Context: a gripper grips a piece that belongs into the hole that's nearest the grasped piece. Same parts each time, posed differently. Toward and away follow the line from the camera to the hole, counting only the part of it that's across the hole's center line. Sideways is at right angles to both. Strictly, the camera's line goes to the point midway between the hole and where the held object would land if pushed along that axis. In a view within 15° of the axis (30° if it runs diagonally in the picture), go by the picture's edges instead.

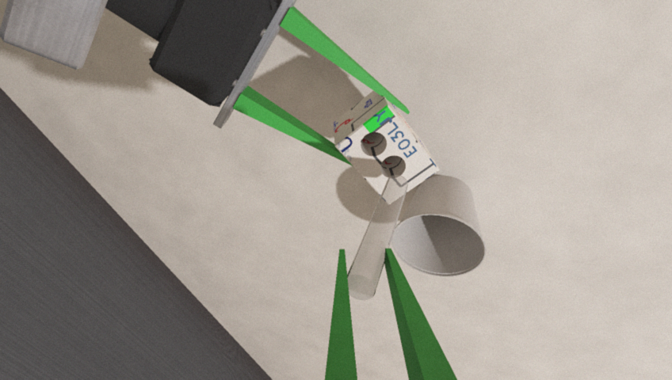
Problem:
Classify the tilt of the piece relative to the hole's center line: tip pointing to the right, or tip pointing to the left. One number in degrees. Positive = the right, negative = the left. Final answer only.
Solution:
17
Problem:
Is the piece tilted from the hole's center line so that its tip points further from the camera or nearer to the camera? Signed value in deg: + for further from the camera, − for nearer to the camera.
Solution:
8
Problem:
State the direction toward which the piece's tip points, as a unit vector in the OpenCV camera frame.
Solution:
[0.30, -0.45, 0.84]

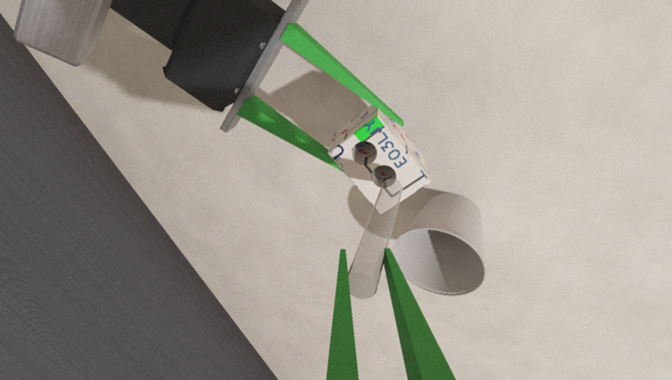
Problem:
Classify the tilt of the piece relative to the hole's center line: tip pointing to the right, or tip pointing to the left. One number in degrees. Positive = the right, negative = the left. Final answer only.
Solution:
9
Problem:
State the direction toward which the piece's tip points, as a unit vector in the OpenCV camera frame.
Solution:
[0.27, -0.41, 0.87]
